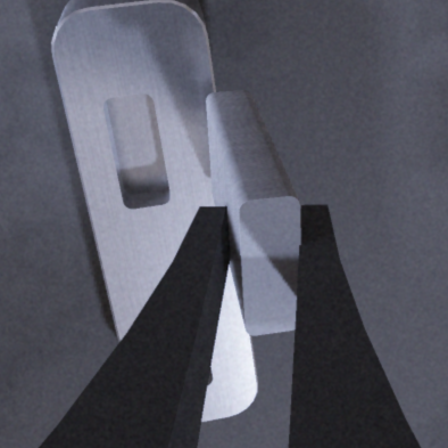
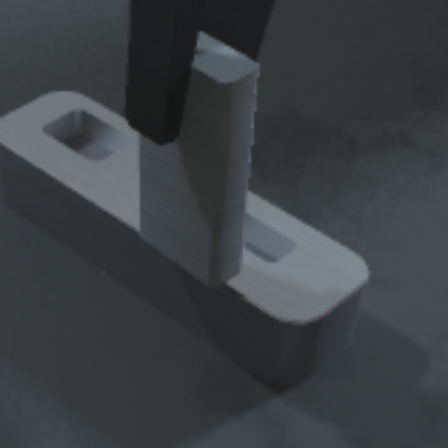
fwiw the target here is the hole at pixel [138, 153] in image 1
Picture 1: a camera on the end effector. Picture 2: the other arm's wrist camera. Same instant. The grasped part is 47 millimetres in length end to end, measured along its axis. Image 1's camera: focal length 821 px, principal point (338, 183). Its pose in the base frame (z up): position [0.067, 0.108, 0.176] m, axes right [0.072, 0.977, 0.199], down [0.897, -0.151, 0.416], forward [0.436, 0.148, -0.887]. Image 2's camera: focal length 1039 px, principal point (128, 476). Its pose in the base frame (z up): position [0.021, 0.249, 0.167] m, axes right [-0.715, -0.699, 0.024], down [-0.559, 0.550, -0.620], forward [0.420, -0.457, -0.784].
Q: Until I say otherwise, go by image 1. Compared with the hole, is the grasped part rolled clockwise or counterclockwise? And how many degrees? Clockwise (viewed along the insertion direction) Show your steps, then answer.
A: Across its tip, its midline runs from (209, 149) to (254, 145)
Matched to the hole, that would run from (209, 151) to (254, 143)
So it's rolled about 4° clockwise
Answer: 4° clockwise
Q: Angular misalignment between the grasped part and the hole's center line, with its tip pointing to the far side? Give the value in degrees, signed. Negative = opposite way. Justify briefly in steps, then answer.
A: If it were straight, the grasped part would be seen about 23° from end-on
It's seen about 24° from end-on
Its tail end leans 24 - 23 = 1° to the far side, so its tip points to the near side
Answer: -1
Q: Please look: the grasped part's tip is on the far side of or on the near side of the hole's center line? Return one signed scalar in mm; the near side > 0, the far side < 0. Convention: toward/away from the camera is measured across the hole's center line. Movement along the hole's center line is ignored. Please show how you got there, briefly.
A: Image 1: tip at (232, 147), hole at (138, 153)
Image 2: tip at (189, 252), hole at (244, 229)
Let g be the gap along the axis, d the offset away from image 1's camera, and s the offset to the right in image 1
s ≈ 18.6 mm
In image 1 it looks -2.1 mm out along the axis: 0.38 g + 0.91 d - 0.13 s = -2.1
In image 2 it looks -6.0 mm out along the axis: 0.79 g + 0.39 d - 0.47 s = -6.0
Solving: g = 4.2 mm, d = -1.4 mm
Answer: 1.4
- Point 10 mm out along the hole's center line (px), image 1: (137, 173)
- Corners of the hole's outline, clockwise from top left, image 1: (101, 99), (152, 92), (172, 203), (124, 210)
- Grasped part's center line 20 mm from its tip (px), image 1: (246, 191)
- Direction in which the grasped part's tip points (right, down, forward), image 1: [-0.24, -0.43, 0.87]
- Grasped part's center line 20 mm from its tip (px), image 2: (192, 173)
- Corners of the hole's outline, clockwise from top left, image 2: (189, 214), (217, 196), (300, 245), (272, 265)
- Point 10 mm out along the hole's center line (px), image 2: (249, 192)
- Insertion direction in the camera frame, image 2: [-0.02, 0.62, 0.78]
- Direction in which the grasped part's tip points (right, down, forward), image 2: [0.02, 0.61, 0.79]
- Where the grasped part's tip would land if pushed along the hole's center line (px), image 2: (188, 267)
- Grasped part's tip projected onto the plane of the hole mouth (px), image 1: (230, 139)
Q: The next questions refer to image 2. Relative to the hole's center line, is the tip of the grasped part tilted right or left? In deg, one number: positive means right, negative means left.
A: 3
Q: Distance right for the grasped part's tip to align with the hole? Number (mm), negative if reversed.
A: 11.2
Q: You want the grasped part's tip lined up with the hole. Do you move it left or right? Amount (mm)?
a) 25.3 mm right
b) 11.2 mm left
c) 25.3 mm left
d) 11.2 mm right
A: d
